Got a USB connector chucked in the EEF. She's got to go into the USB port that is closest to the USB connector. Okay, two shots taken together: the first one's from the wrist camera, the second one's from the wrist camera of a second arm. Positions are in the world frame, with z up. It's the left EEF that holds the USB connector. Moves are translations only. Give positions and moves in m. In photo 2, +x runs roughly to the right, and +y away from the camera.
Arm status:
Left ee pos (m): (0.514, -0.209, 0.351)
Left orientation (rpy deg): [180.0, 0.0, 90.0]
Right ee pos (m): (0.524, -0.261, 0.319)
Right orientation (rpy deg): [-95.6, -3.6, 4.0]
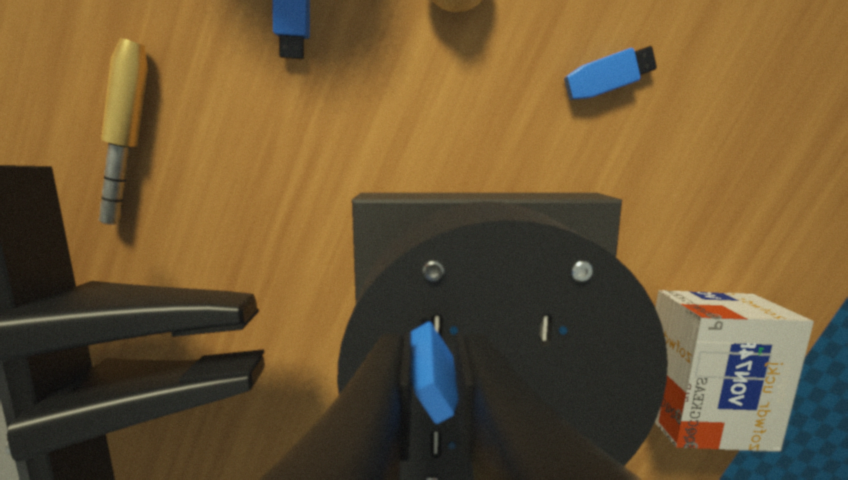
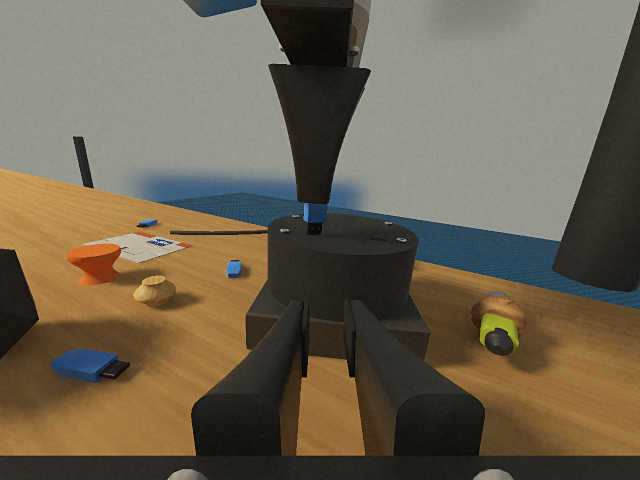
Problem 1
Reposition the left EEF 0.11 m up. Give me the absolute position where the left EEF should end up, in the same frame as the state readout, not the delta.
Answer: (0.514, -0.209, 0.461)
